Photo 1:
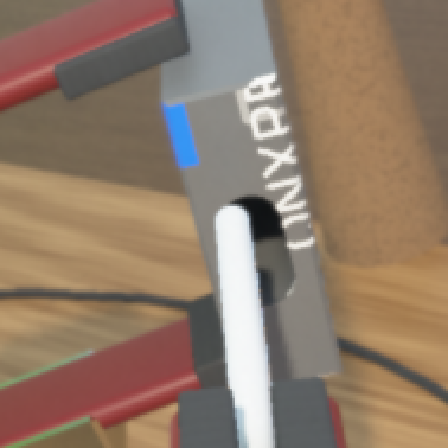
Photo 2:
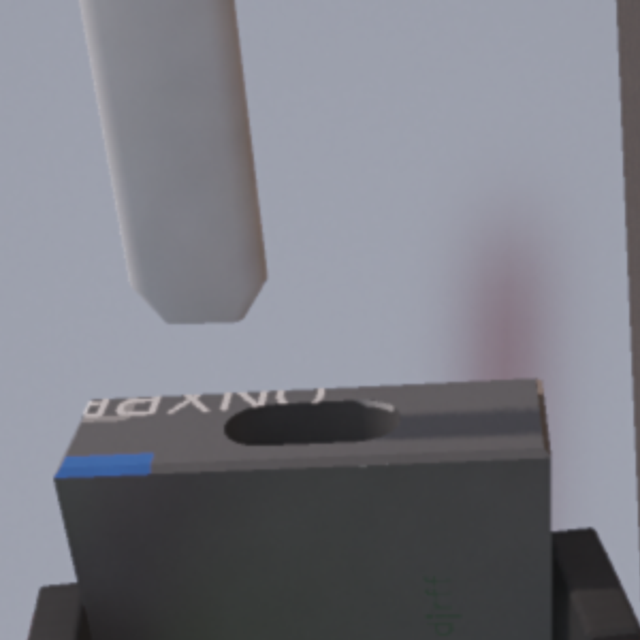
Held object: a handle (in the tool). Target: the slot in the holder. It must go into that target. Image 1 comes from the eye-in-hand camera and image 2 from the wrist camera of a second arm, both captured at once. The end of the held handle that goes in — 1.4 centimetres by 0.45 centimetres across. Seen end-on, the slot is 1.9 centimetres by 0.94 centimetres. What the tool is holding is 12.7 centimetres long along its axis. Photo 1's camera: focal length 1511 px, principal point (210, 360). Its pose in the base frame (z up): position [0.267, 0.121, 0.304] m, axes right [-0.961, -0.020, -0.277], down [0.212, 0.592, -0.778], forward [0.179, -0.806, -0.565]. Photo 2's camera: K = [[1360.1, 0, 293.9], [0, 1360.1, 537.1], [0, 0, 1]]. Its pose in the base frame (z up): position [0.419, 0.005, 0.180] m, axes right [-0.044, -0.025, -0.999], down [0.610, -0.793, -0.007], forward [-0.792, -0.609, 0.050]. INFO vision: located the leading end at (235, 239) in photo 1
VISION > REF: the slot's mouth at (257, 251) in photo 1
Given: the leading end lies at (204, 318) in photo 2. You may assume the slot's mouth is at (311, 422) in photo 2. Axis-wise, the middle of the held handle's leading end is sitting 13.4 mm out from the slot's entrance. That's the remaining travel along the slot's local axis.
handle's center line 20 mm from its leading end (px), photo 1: (242, 307)
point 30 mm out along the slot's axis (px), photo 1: (270, 351)
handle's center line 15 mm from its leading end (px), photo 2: (182, 172)
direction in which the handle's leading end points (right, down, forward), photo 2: [0.10, 0.84, 0.54]
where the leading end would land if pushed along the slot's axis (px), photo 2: (221, 435)
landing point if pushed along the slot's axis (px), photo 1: (231, 199)

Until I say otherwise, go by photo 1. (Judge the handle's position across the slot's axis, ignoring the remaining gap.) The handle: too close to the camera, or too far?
Too close

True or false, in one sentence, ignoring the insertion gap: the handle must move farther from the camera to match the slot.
True, it must move farther from the camera.

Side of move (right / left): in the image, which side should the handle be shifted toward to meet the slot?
Right
